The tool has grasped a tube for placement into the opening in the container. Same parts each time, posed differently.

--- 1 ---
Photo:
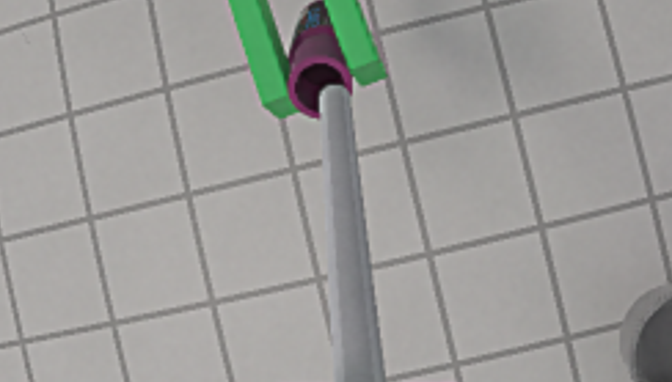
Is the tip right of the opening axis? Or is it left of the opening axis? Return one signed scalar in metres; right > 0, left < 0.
0.0042
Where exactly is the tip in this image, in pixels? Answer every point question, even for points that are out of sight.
(335, 99)
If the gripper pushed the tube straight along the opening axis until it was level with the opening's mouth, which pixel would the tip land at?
(335, 87)
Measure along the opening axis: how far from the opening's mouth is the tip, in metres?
Unclear from nearly end-on: probably 0.0000 to 0.0190 m. A side view would help.

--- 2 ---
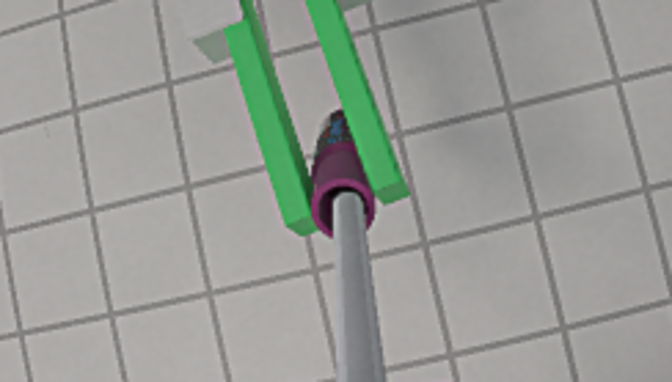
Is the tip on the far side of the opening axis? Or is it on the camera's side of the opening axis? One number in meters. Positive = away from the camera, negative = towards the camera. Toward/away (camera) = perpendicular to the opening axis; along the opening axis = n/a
-0.0014
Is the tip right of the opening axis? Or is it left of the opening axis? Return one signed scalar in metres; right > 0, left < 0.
0.0013
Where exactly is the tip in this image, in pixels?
(348, 206)
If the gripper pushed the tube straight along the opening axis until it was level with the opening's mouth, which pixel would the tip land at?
(348, 205)
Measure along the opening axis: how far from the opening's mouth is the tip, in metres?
Unclear at this size: probably 0.0000 to 0.0070 m. A closer look would help.

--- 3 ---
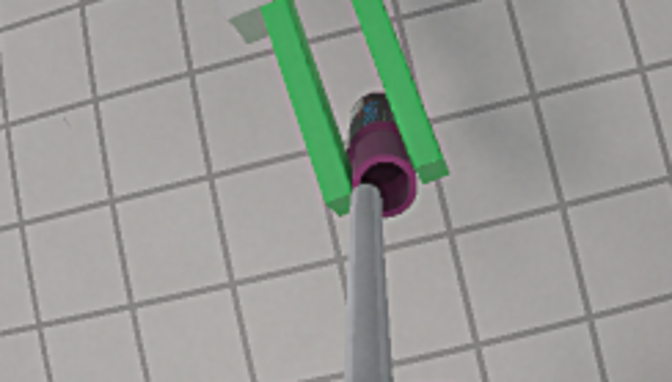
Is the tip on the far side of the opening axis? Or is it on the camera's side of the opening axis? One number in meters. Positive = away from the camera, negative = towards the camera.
0.0030
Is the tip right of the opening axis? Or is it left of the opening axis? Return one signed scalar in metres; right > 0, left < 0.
-0.0053
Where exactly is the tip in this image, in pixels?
(365, 198)
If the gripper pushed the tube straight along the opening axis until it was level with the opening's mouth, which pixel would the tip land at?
(365, 198)
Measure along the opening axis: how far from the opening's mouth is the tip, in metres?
Unclear at this size: probably 0.0000 to 0.0060 m. A closer look would help.

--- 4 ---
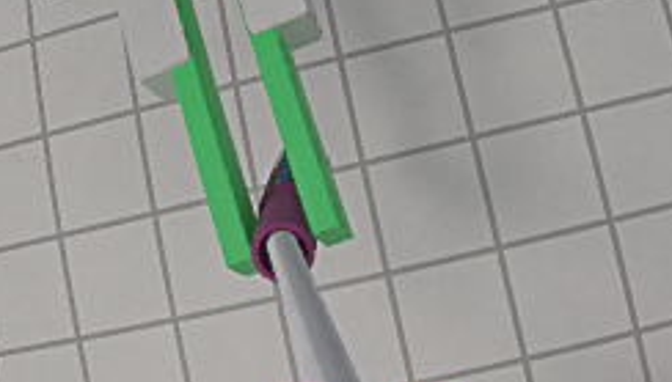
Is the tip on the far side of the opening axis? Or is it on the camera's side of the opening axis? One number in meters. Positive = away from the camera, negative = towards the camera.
-0.0029
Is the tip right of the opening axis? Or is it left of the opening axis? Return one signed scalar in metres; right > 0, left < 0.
-0.0007
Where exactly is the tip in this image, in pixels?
(282, 245)
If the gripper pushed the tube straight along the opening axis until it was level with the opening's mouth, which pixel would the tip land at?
(282, 243)
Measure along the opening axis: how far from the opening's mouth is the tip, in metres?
0.0016 m
